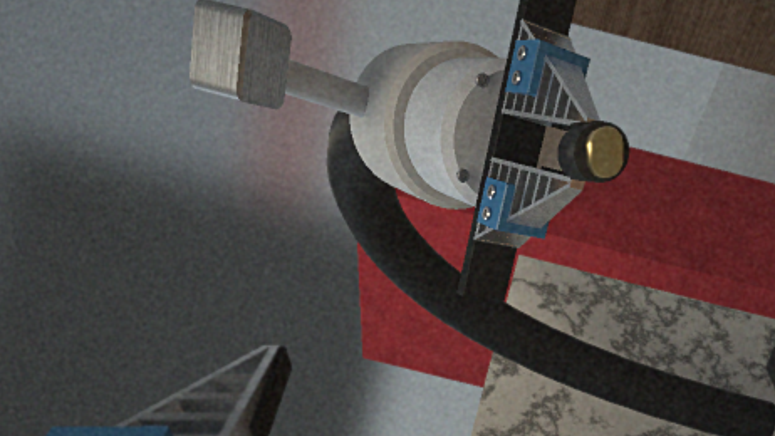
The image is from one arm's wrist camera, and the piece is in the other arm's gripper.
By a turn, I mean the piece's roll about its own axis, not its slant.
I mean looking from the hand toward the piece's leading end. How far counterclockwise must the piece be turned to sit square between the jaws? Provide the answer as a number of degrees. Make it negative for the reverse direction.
18
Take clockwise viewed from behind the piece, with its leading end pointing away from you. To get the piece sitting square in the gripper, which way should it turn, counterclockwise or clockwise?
Counterclockwise
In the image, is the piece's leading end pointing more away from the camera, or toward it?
Toward
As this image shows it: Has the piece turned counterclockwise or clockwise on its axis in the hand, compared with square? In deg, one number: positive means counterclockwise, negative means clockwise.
18
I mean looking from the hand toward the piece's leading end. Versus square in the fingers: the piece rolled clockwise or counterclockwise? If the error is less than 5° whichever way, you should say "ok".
Clockwise
